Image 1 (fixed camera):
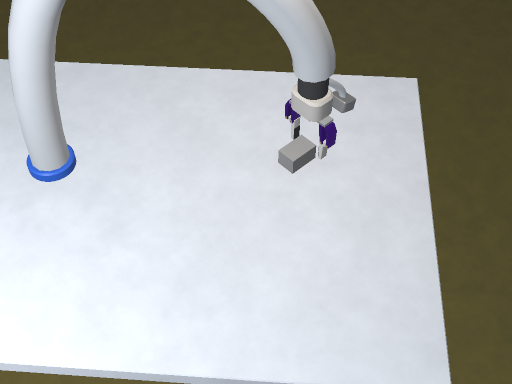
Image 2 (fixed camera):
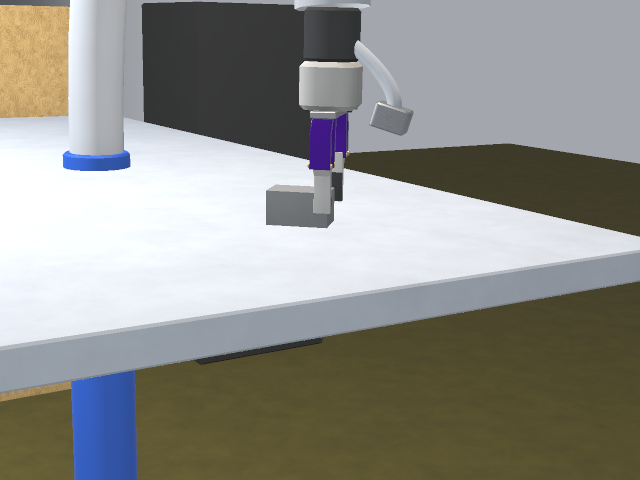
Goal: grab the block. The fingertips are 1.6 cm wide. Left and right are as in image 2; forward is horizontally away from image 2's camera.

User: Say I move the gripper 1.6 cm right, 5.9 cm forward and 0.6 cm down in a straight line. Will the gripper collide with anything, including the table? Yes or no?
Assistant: Yes
